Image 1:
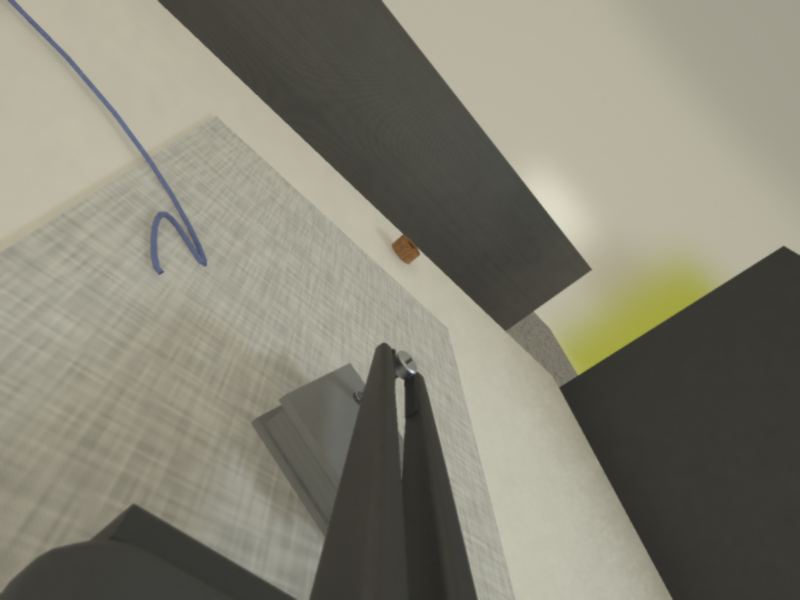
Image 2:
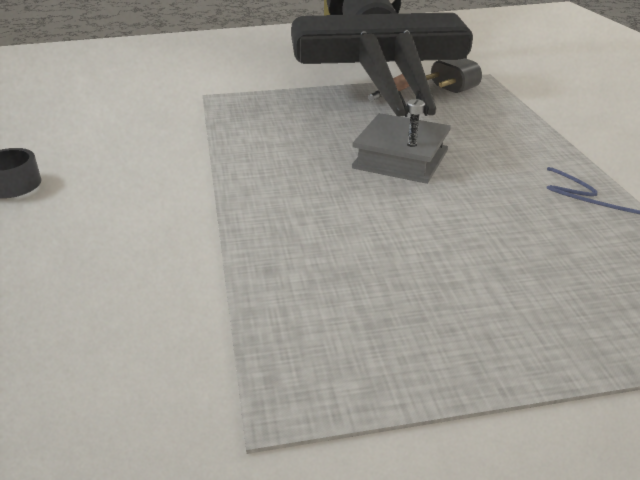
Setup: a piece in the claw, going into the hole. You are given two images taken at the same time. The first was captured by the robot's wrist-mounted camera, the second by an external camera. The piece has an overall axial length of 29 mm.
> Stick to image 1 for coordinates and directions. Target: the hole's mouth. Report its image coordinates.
[358, 399]
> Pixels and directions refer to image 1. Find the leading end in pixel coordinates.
[360, 397]
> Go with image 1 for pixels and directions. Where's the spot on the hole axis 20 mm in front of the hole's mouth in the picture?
[391, 374]
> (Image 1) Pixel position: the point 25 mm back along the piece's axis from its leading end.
[402, 366]
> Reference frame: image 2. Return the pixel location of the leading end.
[412, 143]
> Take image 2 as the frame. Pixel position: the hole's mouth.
[411, 144]
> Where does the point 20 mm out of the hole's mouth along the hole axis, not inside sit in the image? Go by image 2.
[414, 116]
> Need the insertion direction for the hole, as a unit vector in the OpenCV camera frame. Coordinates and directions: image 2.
[0.00, 0.82, 0.57]
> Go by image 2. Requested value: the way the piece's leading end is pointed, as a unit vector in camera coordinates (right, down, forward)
[-0.01, 0.82, 0.57]
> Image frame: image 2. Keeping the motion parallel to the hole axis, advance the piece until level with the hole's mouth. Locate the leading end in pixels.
[412, 144]
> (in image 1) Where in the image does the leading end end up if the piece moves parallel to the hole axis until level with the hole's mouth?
[358, 399]
